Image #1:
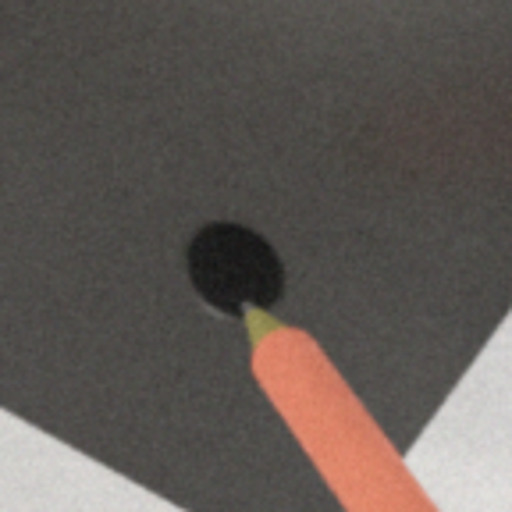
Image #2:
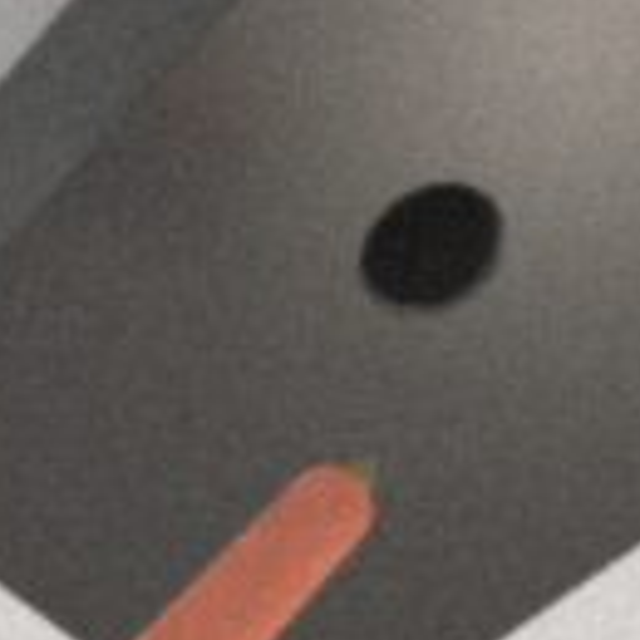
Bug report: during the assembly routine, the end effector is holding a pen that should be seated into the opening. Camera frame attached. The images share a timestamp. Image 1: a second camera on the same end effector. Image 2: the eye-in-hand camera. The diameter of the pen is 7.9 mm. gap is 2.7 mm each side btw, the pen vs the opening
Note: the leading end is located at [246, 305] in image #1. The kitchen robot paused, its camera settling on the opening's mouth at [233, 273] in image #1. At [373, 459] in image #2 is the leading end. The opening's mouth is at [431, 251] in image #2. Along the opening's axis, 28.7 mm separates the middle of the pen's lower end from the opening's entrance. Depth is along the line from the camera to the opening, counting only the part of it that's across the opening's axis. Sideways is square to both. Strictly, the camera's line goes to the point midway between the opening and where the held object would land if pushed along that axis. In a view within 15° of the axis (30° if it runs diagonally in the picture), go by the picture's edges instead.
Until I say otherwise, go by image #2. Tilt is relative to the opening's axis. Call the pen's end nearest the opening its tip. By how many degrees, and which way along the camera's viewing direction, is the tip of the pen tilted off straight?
23° away from the camera

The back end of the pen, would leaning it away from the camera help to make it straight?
Yes

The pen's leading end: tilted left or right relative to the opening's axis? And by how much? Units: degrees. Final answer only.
20° right

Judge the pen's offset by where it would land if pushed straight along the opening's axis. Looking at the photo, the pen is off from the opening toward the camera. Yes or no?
No

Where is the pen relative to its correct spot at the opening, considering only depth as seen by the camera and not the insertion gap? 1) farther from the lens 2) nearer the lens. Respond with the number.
1
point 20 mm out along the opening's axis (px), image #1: [203, 331]
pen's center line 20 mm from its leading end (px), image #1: [307, 391]
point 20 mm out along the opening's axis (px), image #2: [467, 350]
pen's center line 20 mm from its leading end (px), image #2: [302, 535]
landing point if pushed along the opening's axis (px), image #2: [332, 310]
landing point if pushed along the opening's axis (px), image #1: [285, 222]

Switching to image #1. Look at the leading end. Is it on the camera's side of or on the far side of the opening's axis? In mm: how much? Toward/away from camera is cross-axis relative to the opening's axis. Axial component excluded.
10.8 mm to the camera's side

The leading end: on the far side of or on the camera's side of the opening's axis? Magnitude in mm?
10.8 mm to the camera's side
